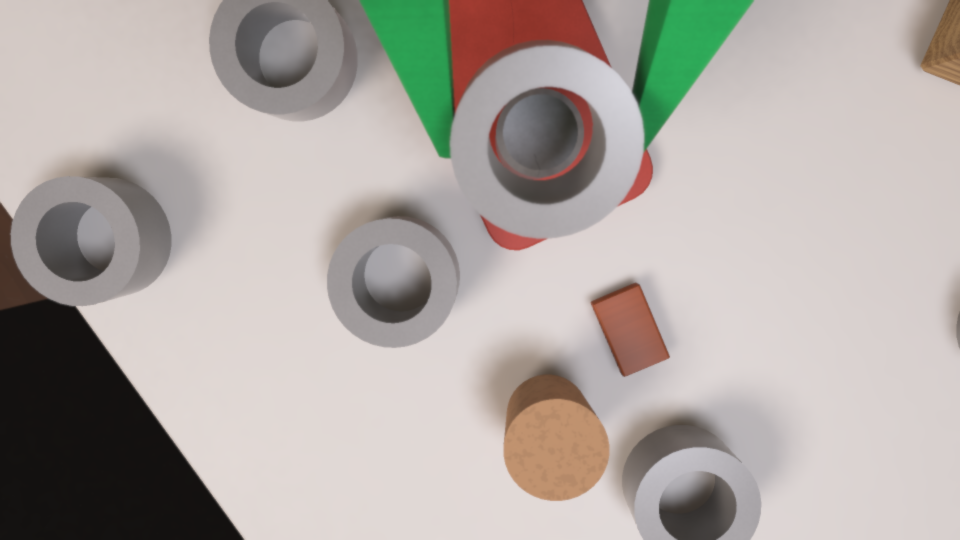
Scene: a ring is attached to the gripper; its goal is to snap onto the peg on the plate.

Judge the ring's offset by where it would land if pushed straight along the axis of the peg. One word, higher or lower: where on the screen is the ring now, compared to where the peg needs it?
lower
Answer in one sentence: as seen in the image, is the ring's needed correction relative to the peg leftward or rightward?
Its needed correction is rightward.
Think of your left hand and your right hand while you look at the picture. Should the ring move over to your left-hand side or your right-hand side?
It should move over to the right-hand side.
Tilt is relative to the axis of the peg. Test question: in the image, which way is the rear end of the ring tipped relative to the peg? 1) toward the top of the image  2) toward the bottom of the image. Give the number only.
2
